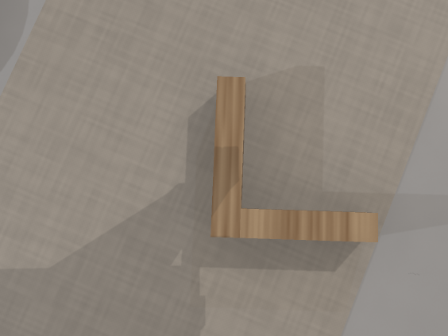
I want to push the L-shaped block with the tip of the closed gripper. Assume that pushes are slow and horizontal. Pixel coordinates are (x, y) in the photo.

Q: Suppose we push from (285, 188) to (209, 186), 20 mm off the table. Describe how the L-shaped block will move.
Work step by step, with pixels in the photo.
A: In the photo, it goes mostly left.
The center of mass is at (264, 188).
The push's line passes through the center of mass.
Pushing left, through the center of mass, slides it with almost no turn.
Answer: It slides along with almost no turn.
